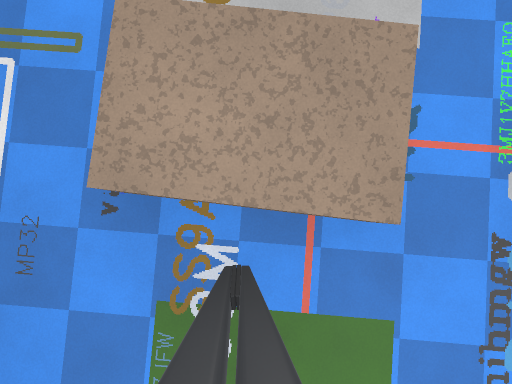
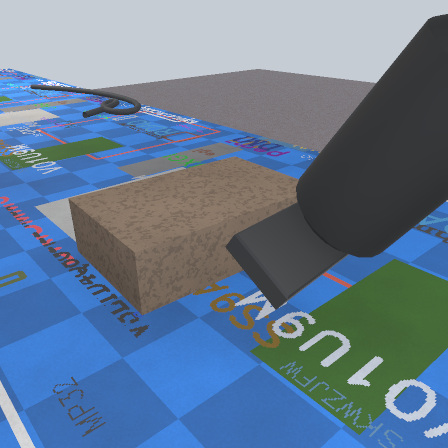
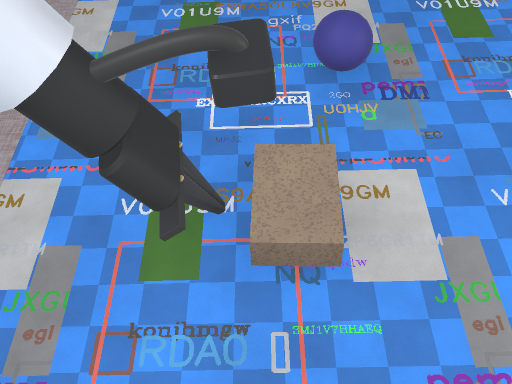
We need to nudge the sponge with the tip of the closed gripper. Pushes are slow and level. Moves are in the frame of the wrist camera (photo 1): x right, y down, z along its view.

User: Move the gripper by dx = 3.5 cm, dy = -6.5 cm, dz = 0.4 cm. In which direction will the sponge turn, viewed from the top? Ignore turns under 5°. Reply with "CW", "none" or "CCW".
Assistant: CCW

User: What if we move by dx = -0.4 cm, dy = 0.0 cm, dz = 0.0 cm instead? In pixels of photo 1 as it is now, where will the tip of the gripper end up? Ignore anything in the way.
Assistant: [227, 271]

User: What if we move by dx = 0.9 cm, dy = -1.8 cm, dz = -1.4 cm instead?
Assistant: [260, 226]
